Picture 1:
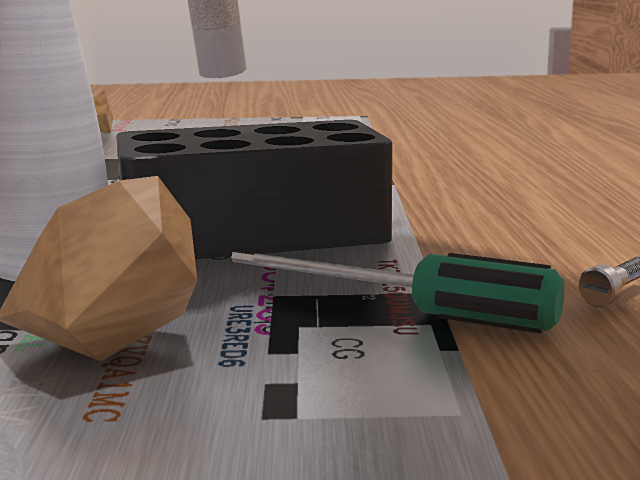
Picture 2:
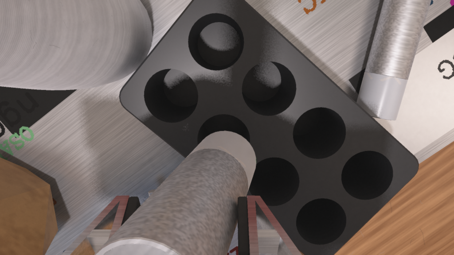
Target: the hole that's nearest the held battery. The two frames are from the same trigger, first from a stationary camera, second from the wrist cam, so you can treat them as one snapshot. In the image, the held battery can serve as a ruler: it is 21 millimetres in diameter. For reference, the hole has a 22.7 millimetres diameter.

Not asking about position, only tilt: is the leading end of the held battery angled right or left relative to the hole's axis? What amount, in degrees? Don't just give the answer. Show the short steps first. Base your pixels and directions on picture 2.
Leading end at (225, 160)
50 mm back along its center line: (181, 234)
If it were straight, that would be at (223, 229)
The difference has a component of 42.7 px left
At about 4.74 px/mm, that's 42.7 / 4.74 = 9.0 mm
Its rear end leans asin(9.0 / 50) = 10° that way, so its leading end points right
Answer: right, 10°
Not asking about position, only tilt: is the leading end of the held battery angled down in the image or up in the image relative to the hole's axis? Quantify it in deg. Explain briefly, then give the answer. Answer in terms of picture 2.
Leading end at (225, 160)
50 mm back along its center line: (181, 234)
If it were straight, that would be at (223, 229)
The difference has a component of 6.7 px down in the image
At about 4.35 px/mm, that's 6.7 / 4.35 = 1.5 mm
Its rear end leans asin(1.5 / 50) = 2° that way, so its leading end points up in the image
Answer: up, 2°
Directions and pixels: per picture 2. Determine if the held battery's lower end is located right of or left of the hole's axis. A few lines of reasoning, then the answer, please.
Leading end at (225, 160), hole at (223, 140)
Gap along the axis ≈ 32.1 mm
Pushed straight in, it lands at (226, 138)
Its miss has a component of 2.8 px right
Scale that way ≈ 2.33 px/mm
Offset = 2.8 / 2.33 = 1.2 mm
Answer: right
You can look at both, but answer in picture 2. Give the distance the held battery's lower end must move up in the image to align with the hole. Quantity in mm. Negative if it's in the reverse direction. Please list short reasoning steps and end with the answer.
Leading end at (225, 160), hole at (223, 140)
Gap along the axis ≈ 32.1 mm
Pushed straight in, it lands at (226, 138)
Its miss has a component of 1.7 px up in the image
Scale that way ≈ 2.27 px/mm
Offset = 1.7 / 2.27 = 0.7 mm
Answer: -0.7
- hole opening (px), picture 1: (225, 144)
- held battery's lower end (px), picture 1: (223, 71)
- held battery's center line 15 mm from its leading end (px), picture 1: (218, 37)
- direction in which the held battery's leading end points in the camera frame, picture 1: [0.09, 0.89, 0.44]
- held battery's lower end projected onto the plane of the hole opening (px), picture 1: (226, 143)
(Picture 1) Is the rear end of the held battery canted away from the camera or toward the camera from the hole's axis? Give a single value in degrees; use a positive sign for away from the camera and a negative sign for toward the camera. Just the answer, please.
-9
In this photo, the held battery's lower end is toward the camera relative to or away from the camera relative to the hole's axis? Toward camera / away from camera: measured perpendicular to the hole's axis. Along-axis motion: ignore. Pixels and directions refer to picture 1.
away
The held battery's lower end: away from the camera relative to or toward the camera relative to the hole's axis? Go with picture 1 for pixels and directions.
away
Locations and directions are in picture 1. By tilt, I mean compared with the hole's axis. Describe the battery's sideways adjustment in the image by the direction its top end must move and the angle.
Right, 6°
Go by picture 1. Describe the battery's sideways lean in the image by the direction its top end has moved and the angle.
Left, 6°
